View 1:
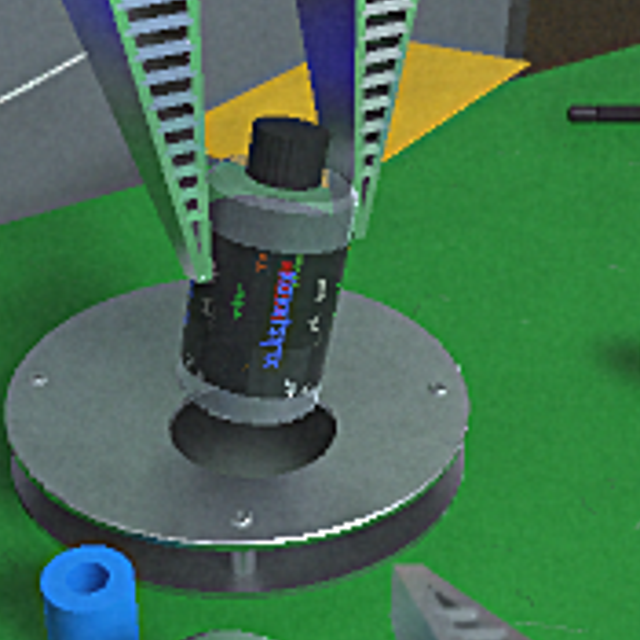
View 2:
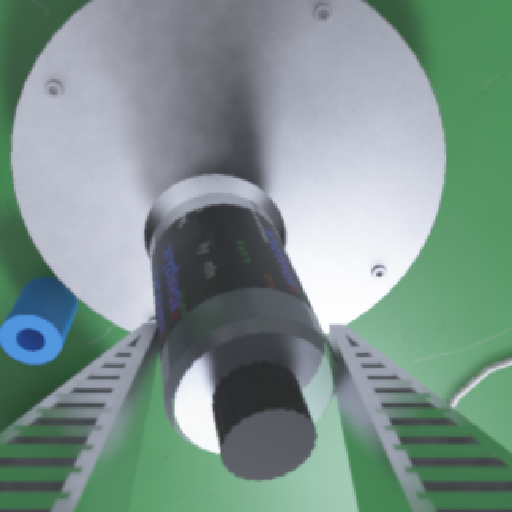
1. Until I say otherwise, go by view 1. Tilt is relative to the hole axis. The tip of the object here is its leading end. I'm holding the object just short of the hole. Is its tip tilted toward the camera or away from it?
Toward the camera.

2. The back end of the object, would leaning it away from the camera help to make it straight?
No

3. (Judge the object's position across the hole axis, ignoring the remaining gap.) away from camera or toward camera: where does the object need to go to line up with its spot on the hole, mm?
toward camera, 2.4 mm

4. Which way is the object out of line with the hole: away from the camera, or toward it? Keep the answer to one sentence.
It is out of line away from the camera.

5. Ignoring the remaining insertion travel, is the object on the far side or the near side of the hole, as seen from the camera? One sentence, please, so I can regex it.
It is on the far side.

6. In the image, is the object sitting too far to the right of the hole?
No

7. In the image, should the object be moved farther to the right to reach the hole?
Yes

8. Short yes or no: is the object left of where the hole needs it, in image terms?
Yes

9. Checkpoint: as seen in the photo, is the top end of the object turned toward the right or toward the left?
right

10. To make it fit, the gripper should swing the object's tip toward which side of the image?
Right
